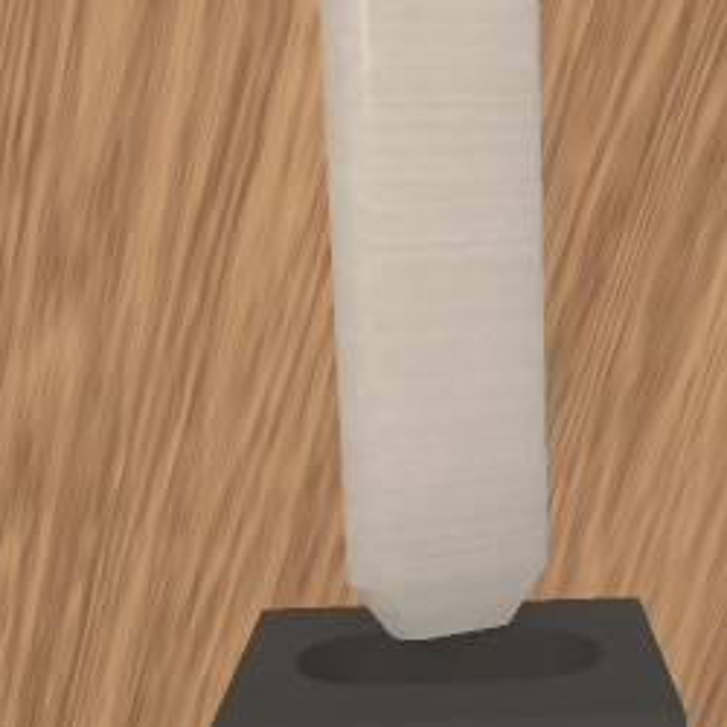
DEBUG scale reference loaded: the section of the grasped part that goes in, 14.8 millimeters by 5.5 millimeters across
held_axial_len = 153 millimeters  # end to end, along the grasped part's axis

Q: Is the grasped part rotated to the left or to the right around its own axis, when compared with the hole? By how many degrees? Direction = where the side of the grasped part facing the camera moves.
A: 29° right
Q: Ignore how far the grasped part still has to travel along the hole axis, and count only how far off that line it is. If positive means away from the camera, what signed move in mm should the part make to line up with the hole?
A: -5 mm
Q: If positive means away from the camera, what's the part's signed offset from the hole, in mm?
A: +5 mm
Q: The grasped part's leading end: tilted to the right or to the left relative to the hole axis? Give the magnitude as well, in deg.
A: 0°
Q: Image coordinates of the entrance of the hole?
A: [448, 655]
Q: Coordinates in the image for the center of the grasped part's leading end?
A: [451, 627]
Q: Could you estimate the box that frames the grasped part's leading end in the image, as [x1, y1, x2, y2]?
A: [391, 615, 509, 640]
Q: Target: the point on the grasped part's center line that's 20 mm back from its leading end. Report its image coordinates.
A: [441, 334]
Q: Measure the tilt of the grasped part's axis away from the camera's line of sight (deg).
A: 74
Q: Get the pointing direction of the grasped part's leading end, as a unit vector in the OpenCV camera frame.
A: [0.03, 0.97, 0.25]
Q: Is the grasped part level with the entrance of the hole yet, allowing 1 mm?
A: yes
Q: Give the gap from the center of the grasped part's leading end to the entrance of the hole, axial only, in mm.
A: 0
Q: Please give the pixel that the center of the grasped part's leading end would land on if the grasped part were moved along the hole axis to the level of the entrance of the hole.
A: [451, 632]
